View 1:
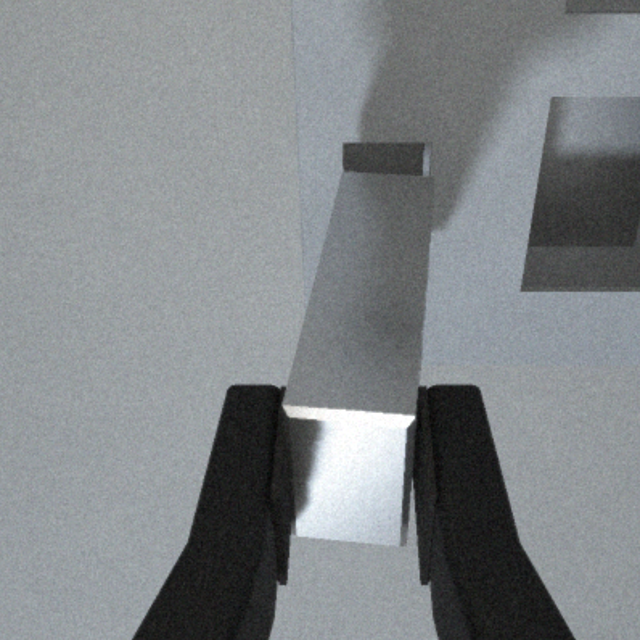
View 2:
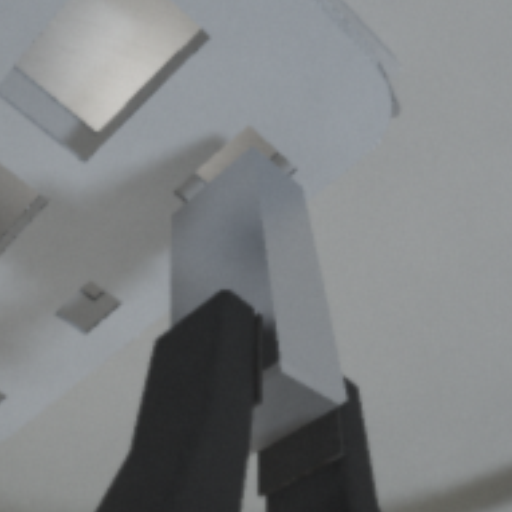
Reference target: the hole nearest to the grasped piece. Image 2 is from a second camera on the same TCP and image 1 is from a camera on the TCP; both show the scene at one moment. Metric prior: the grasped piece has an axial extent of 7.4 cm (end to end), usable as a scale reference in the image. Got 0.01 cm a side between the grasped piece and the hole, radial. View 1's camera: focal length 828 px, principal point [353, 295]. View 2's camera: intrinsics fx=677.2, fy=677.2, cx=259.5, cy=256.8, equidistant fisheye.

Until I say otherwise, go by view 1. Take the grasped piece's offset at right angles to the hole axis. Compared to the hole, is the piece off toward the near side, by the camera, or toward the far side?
Toward the far side, 1.1 mm.
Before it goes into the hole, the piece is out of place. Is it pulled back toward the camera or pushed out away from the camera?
Pushed out
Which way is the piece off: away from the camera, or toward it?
away
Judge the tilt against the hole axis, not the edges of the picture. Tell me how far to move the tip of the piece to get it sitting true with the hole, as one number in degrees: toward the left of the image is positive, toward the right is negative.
7°
